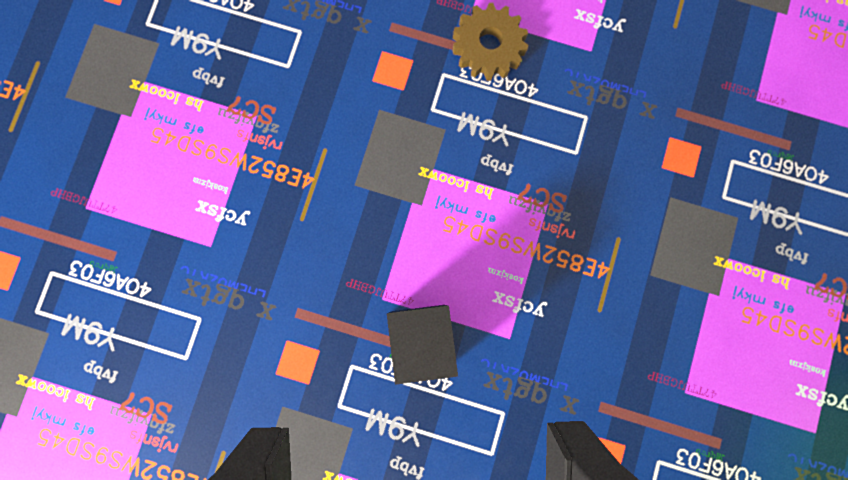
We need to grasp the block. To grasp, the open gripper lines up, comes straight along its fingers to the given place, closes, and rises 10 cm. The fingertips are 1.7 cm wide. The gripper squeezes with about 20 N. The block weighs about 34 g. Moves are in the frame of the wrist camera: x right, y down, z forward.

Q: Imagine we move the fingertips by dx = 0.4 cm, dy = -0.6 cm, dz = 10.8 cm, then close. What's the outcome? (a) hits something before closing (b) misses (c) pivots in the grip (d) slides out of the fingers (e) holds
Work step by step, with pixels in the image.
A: Open fingertips: (359, 346) and (499, 344)
Their height above the table: 4.1 cm
Way in: clear.
The fingers overlap it by 0.5 cm from their tips.
Width at the pads: 2.8 cm
Once gripped, the pads press on it head-on.
Weight: about 34 g
Center of mass: (421, 340)
The pads can hold that.
Answer: e

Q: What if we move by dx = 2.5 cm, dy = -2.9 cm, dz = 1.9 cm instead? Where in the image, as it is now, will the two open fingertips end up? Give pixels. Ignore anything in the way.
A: (396, 329) and (618, 325)

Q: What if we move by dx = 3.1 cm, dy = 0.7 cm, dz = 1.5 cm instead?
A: (420, 464) and (648, 459)
